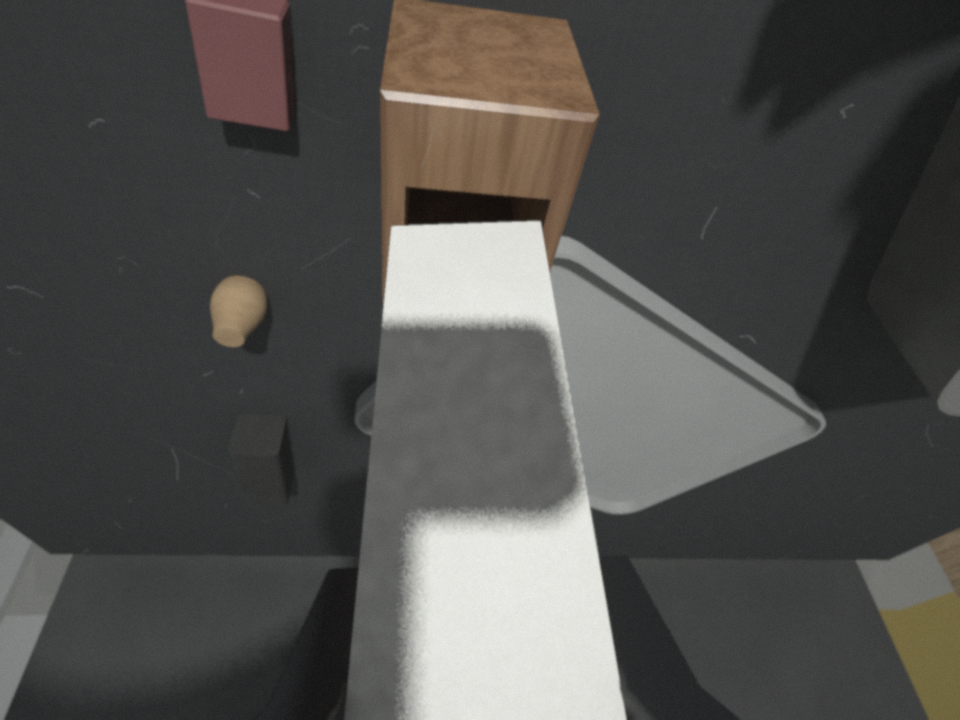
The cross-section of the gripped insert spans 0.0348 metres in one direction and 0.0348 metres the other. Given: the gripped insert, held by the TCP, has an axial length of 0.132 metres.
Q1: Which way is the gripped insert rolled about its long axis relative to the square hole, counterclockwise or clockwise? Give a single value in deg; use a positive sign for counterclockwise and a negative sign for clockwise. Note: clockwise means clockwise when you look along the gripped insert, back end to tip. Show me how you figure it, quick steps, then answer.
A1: Across its tip, its midline runs from (405, 277) to (530, 273)
Matched to the square hole, that would run from (405, 270) to (528, 279)
So it's rolled about 8° counterclockwise
Answer: 8

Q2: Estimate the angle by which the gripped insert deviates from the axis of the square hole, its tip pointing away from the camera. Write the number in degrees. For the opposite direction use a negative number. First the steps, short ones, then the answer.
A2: If it were straight, the gripped insert would be seen about 43° from end-on
It's seen about 43° from end-on
Its back end leans 43 - 43 = 0°
Answer: 0

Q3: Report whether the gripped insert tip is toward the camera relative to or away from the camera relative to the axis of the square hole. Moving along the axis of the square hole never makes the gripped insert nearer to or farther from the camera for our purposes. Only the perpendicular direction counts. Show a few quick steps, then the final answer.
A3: Tip at (468, 275), square hole at (470, 249)
Gap along the axis ≈ 20.8 mm
Pushed straight in, it lands at (466, 224)
Its miss has a component of 25.3 px toward the camera
Scale that way ≈ 2.73 px/mm
Offset = 25.3 / 2.73 = 9.3 mm
Answer: toward

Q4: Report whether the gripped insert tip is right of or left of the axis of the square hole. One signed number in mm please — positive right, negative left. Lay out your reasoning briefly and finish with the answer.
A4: Tip at (468, 275), square hole at (470, 249)
Gap along the axis ≈ 20.8 mm
Pushed straight in, it lands at (466, 224)
Its miss has a component of 3.5 px left
Scale that way ≈ 3.44 px/mm
Offset = 3.5 / 3.44 = 1.0 mm
Answer: -1.0

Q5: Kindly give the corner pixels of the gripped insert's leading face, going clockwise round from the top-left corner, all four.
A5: (397, 227), (534, 222), (526, 315), (412, 319)

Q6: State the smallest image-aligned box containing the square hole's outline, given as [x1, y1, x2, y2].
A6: [402, 186, 551, 300]

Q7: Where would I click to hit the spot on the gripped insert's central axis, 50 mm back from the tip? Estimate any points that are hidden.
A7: (474, 444)

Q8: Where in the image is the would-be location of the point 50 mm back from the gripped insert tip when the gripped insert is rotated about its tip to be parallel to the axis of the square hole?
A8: (474, 444)

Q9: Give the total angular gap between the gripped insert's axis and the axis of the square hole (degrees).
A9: 0°
